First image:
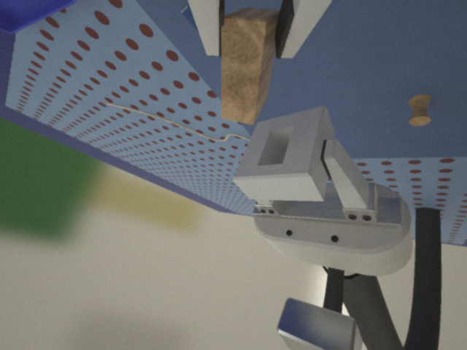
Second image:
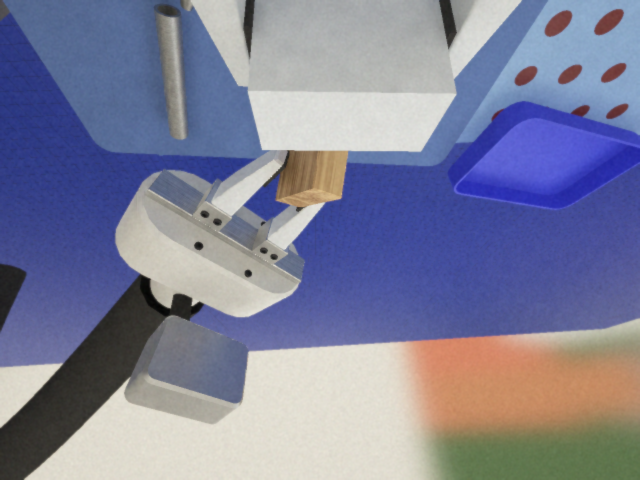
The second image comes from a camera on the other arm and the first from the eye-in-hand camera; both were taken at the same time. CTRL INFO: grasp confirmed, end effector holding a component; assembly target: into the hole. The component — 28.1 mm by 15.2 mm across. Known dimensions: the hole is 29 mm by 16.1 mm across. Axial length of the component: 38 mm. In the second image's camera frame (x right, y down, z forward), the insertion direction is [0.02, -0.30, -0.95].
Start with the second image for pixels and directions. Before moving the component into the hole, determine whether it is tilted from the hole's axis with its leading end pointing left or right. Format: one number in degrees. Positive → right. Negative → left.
+32.5

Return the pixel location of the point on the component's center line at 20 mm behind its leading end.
(308, 171)

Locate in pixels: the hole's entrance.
(340, 92)

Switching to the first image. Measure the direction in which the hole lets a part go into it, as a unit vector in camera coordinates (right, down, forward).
[0.54, 0.60, 0.59]

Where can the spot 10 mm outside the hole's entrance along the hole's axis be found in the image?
(268, 133)

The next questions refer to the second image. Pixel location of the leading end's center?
(332, 162)

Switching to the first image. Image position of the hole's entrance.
(275, 145)

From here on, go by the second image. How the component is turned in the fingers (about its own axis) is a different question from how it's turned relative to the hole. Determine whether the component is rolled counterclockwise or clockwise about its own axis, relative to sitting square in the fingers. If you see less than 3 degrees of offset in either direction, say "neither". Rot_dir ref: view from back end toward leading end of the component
Clockwise

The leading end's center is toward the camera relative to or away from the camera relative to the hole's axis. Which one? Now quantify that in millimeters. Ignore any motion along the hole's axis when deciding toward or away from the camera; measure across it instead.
5 mm toward

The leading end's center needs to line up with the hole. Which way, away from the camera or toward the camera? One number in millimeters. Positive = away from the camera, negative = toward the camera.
+5

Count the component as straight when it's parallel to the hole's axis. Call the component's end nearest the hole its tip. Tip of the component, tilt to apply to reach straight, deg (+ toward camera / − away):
-12.0°

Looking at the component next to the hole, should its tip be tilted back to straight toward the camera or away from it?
Its tip should be tilted back away from the camera.

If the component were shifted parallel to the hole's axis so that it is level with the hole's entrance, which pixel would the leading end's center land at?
(340, 105)

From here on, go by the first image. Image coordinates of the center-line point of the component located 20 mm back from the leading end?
(249, 64)

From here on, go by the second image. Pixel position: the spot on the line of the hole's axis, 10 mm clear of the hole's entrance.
(337, 114)

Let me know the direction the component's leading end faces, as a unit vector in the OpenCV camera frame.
[0.53, -0.01, -0.85]

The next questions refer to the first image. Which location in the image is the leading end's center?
(245, 108)

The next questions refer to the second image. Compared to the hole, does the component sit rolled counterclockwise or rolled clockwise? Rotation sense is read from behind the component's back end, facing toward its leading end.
Counterclockwise

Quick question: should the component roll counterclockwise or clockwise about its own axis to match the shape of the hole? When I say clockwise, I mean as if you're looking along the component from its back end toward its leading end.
Clockwise

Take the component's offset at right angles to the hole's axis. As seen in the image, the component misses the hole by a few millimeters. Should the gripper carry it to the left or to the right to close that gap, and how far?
To the left, 1 mm

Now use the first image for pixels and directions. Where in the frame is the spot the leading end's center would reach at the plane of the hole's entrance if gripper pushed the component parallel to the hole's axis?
(273, 152)

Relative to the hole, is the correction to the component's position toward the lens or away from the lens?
Away from the lens

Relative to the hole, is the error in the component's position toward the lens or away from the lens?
Toward the lens
